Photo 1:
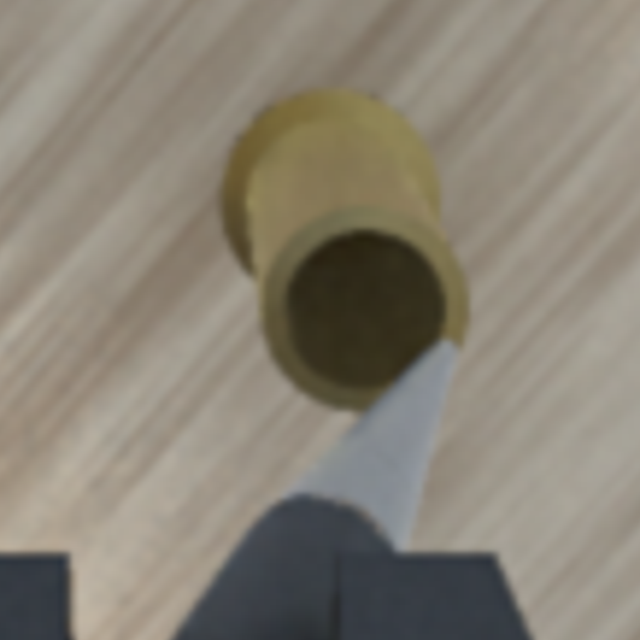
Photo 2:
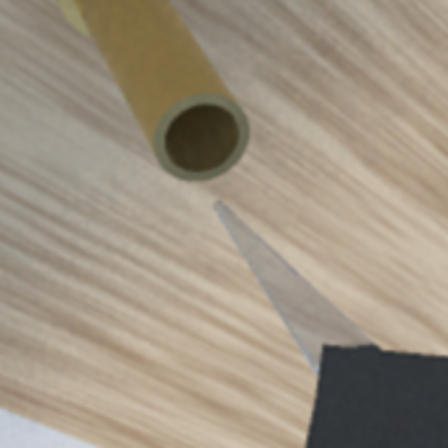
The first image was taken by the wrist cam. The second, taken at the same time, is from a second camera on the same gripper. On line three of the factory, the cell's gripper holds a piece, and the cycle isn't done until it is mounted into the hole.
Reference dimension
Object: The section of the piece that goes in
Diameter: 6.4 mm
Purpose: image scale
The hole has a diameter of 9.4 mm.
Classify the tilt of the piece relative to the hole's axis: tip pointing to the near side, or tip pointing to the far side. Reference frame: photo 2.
far side
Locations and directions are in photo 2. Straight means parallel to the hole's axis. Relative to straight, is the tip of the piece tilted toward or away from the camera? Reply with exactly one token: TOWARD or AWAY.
AWAY
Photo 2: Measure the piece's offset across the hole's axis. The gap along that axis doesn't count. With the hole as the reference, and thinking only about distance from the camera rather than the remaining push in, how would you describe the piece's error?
Further from the camera than the target
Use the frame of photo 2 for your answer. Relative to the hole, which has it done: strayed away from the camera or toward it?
away
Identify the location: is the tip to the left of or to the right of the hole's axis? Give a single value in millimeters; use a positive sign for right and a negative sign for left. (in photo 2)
-2
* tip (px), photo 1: (445, 351)
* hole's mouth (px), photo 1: (364, 310)
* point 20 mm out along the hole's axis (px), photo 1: (387, 380)
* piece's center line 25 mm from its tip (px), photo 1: (382, 460)
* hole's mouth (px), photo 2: (202, 138)
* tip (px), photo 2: (218, 205)
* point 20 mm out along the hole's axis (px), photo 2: (255, 227)
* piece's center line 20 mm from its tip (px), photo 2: (272, 271)
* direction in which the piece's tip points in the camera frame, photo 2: [-0.41, -0.45, 0.79]
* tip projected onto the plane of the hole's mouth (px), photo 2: (196, 167)
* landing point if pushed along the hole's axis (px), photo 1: (432, 322)
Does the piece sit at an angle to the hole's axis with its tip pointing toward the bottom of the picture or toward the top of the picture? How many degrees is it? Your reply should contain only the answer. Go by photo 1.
1° up
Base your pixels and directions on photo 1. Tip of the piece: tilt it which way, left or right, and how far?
11° to the left
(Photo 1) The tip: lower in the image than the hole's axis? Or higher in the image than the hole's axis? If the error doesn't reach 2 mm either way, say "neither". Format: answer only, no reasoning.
neither
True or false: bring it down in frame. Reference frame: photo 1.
False
